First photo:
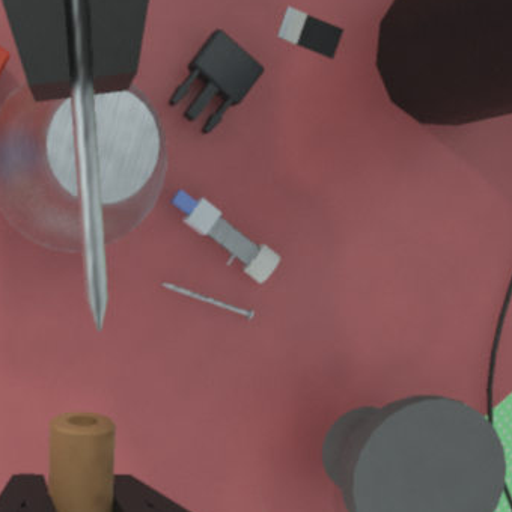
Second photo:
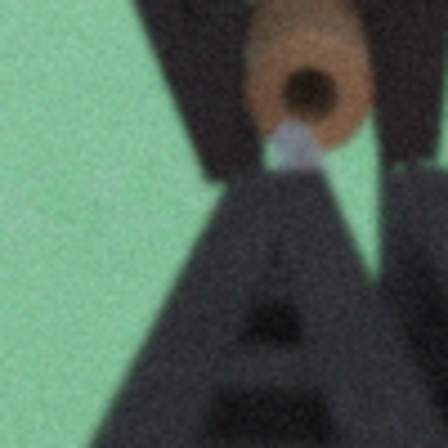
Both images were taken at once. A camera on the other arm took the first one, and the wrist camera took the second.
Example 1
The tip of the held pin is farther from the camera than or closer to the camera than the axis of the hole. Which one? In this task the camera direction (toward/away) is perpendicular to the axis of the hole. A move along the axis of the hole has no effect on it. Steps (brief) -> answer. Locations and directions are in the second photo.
The second photo: leading end at [286, 124], hole at [309, 96]
The first photo: leading end at [99, 330], hole at [82, 420]
Let g be the gap along the axis, d the offset away from the second photo's camera, and s the offset to the right in the second photo
s ≈ -1.5 mm
In the second photo it looks 1.5 mm out along the axis: 0.27 g + 0.96 d + 0.02 s = 1.5
In the first photo it looks 10.3 mm out along the axis: 0.95 g + 0.32 d - 0.02 s = 10.3
Solving: g = 11.3 mm, d = -1.6 mm
So: closer
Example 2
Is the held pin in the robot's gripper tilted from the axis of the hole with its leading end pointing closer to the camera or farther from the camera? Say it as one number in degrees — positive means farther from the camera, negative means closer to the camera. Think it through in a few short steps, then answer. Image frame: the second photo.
Leading end at [286, 124]
10 mm back along its center line: [306, 180]
If it were straight, that would be at [287, 176]
The difference has a component of 4.6 px farther from the camera
At about 18.14 px/mm, that's 4.6 / 18.14 = 0.3 mm
Its tail end leans asin(0.3 / 10) = 2° that way, so its leading end points closer to the camera
So: -2
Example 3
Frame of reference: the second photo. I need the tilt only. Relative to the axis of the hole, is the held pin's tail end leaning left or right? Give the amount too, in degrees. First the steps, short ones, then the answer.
Leading end at [286, 124]
10 mm back along its center line: [306, 180]
If it were straight, that would be at [287, 176]
The difference has a component of 19.2 px right
At about 18.82 px/mm, that's 19.2 / 18.82 = 1.0 mm
Its tail end leans asin(1.0 / 10) = 6° that way, so its leading end points left
So: right, 6°
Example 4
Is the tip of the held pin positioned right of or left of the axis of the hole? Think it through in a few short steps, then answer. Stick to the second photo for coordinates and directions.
Leading end at [286, 124], hole at [309, 96]
Gap along the axis ≈ 11.4 mm
Pushed straight in, it lands at [285, 72]
Its miss has a component of 23.4 px left
Scale that way ≈ 15.87 px/mm
Offset = 23.4 / 15.87 = 1.5 mm
So: left
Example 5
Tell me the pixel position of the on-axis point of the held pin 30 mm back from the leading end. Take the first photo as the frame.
[79, 54]
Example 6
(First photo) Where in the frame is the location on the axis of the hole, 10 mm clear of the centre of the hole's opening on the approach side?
[85, 339]
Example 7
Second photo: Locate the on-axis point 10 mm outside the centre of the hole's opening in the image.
[312, 142]
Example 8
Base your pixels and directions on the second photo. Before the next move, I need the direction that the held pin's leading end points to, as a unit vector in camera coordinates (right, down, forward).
[0.00, -0.14, 0.99]
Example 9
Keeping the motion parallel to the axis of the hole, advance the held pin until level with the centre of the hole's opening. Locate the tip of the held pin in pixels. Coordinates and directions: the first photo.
[95, 425]
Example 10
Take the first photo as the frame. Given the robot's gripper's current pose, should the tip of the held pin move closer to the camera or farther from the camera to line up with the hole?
farther
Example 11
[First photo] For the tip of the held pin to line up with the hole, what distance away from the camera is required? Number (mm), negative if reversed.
1.4
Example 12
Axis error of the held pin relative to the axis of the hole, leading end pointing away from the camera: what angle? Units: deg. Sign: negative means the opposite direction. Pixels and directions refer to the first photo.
-1
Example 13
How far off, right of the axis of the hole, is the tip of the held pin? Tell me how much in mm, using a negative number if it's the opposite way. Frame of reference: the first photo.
1.6
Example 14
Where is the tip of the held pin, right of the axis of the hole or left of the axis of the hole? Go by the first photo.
right
